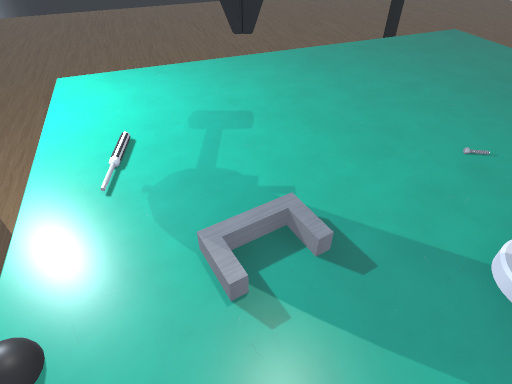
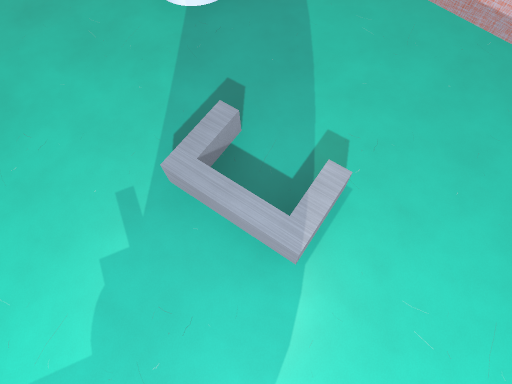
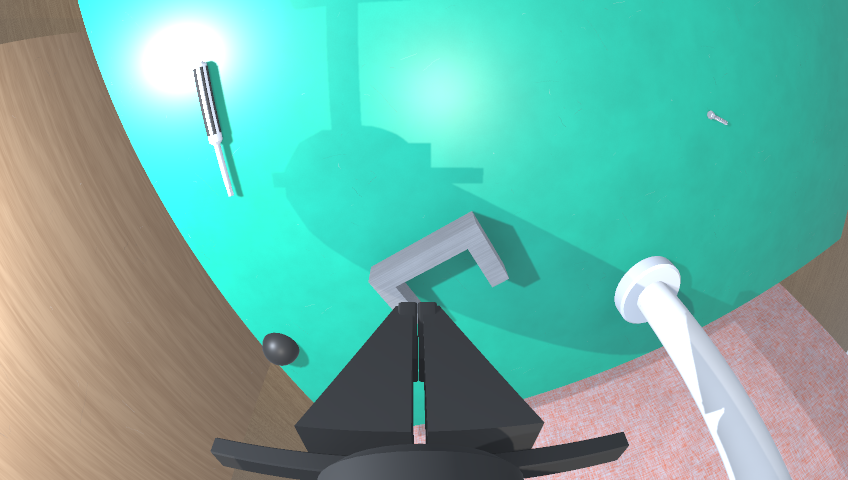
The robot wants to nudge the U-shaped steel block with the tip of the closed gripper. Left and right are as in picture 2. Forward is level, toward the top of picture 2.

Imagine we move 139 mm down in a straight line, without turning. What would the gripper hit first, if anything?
Nothing
